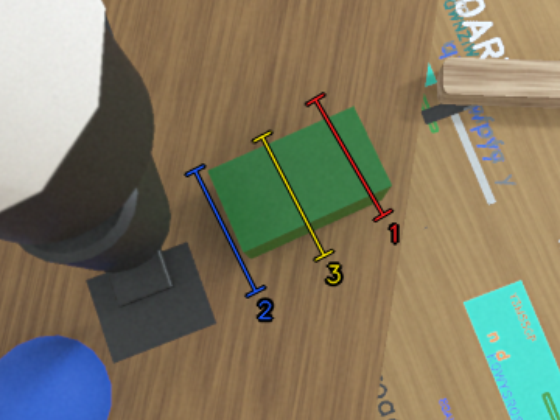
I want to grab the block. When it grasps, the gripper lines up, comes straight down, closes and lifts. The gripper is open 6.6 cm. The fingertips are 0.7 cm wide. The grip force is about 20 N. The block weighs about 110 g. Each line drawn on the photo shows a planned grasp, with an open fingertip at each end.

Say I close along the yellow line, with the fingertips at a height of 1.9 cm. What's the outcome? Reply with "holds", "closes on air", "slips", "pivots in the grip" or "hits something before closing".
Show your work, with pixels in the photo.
Open fingertips: [262, 136] and [324, 255]
Way in: clear.
The fingers overlap it by 2.2 cm from their tips.
Width at the pads: 4.0 cm
Once gripped, the pads press on it head-on.
Weight: about 110 g
Center of mass: [300, 186], 0.5 cm horizontally from the middle of where it's gripped
The pads can hold that.
Answer: holds
